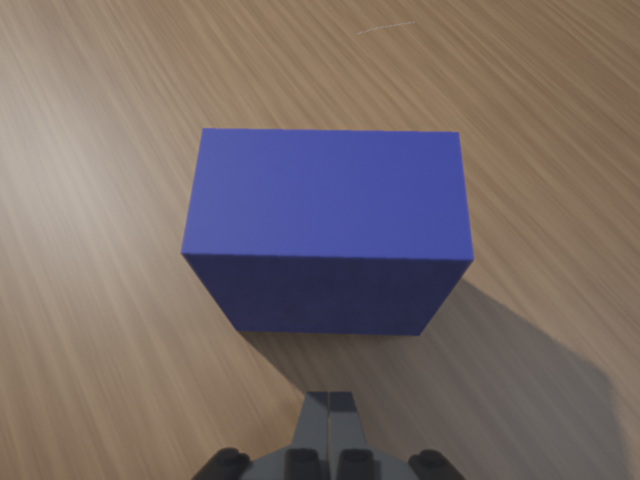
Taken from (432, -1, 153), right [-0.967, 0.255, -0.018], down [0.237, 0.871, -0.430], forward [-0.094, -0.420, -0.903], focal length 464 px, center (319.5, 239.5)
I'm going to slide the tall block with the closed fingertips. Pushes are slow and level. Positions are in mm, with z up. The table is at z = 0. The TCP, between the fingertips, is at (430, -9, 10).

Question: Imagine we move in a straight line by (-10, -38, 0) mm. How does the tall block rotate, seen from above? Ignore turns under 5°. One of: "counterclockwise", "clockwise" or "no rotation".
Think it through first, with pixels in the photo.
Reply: The push goes from (329, 426) to (328, 297).
In the photo, it goes mostly up.
The center of mass is at (328, 248). Projected to the push's height, it's at (328, 276).
The push's line passes through the center of mass.
Pushing up, through the center of mass, slides it with almost no turn.
Answer: no rotation

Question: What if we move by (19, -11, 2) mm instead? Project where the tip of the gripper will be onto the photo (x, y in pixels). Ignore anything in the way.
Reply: (256, 405)
